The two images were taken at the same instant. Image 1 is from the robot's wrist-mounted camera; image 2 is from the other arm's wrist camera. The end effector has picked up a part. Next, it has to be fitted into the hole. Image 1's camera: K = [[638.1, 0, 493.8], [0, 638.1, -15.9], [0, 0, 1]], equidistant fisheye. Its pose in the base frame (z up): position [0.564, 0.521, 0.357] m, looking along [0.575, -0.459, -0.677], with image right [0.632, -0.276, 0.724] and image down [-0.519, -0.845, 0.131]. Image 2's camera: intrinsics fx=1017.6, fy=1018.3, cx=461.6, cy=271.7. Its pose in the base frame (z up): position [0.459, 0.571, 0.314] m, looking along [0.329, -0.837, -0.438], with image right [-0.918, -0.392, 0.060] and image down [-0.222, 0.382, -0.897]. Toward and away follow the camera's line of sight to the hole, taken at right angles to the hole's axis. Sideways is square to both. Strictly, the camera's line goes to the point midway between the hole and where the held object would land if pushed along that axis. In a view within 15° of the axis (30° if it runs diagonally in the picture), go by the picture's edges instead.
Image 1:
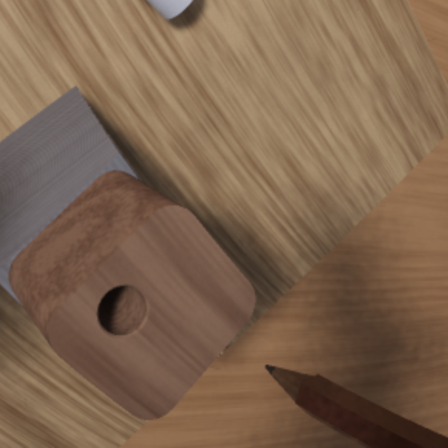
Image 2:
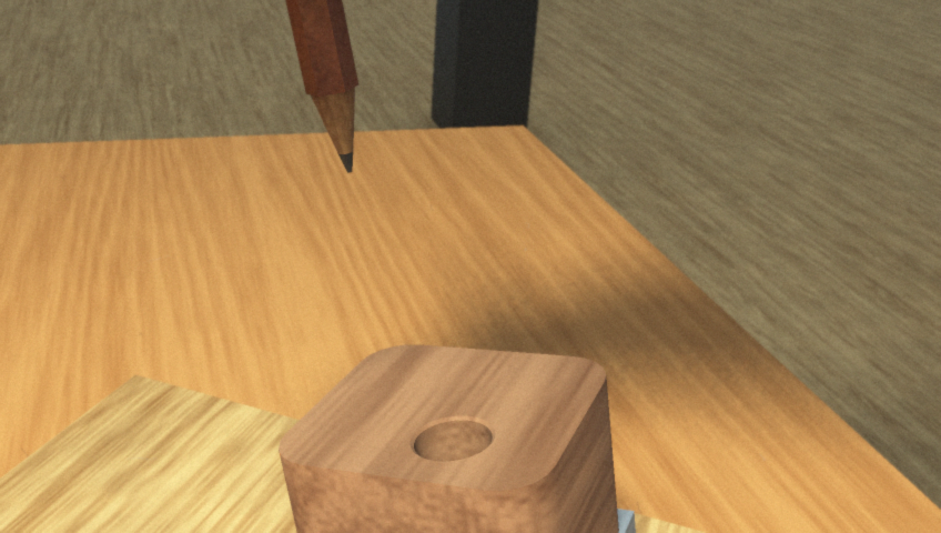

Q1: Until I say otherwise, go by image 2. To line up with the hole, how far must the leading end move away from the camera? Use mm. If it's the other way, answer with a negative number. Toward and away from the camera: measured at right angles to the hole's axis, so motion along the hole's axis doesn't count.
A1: -6.1

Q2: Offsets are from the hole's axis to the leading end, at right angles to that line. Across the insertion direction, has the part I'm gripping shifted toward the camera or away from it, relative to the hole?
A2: It has shifted away from the camera.

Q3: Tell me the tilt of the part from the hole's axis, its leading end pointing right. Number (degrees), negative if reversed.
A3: +2
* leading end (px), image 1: x=266, y=366
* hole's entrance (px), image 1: x=123, y=311
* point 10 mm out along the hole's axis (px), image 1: x=137, y=325
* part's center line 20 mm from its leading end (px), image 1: x=319, y=397
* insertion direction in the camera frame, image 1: [-0.84, -0.03, 0.55]
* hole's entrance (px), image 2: x=452, y=437
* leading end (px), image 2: x=349, y=172
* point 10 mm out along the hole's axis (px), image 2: x=446, y=398
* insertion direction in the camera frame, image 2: [0.12, 0.92, 0.36]
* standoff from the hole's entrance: 63.1 mm
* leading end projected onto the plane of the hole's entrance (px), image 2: x=394, y=434
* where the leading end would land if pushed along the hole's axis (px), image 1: x=149, y=279

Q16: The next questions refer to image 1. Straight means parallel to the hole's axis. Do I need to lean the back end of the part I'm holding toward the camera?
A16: No.

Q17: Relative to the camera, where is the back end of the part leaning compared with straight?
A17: Toward the camera

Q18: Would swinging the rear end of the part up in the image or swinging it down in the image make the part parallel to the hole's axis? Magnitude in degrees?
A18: 1° down
